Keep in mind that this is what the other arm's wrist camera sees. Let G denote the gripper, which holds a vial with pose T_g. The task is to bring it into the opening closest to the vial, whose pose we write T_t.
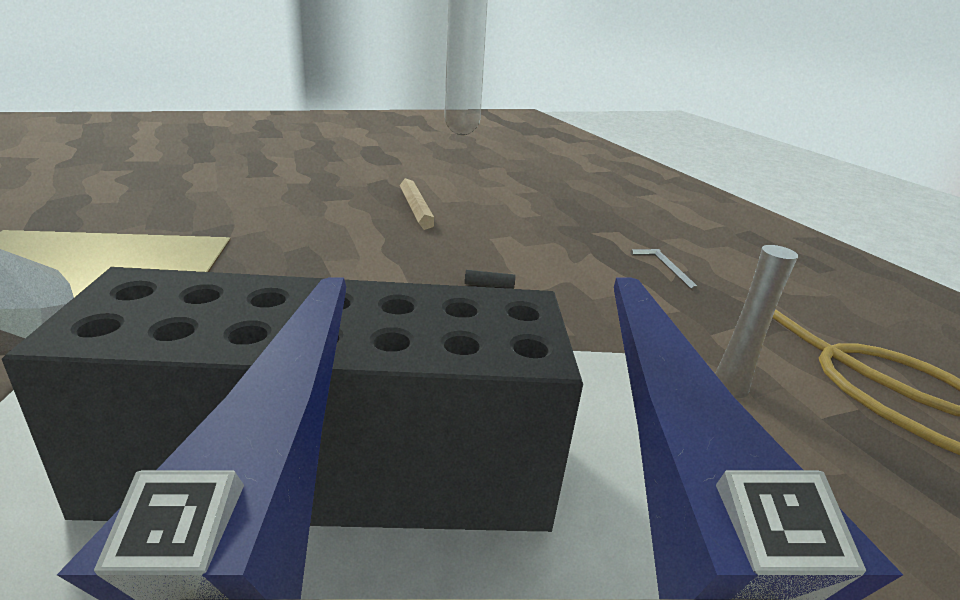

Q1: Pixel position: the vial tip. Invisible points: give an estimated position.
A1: (461, 134)
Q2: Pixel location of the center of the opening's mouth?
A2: (461, 307)
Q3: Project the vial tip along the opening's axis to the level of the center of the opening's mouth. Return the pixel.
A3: (450, 303)
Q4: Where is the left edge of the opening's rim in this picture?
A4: (445, 306)
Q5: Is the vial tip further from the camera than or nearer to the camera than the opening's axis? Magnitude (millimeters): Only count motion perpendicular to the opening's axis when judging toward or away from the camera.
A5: 2 mm further
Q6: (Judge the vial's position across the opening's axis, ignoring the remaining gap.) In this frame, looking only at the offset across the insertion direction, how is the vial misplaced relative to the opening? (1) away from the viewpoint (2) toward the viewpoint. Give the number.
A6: 1
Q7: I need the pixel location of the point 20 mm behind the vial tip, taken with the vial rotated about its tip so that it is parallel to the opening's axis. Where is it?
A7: (466, 58)
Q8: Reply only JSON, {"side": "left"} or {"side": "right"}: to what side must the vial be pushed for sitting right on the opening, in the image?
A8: {"side": "right"}
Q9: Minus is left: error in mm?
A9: -4 mm
